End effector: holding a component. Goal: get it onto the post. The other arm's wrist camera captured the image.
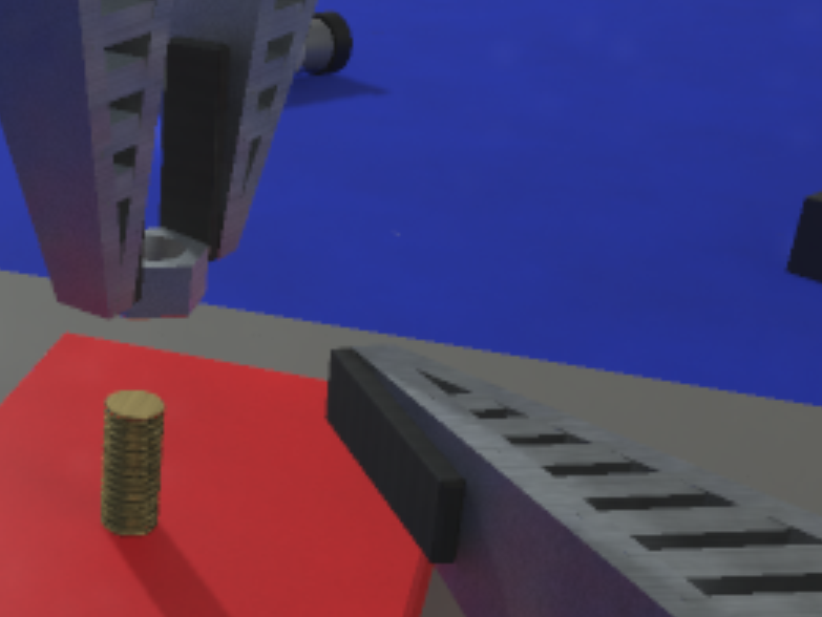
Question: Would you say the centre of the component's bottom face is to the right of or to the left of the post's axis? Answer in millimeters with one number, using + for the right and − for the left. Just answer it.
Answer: 0.8

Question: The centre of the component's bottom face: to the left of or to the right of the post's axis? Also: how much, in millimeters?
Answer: 0.8 mm right

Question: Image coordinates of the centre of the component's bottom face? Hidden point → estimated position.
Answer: (146, 298)

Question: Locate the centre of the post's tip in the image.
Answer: (134, 402)

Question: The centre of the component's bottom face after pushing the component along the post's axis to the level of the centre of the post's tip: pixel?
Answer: (140, 405)
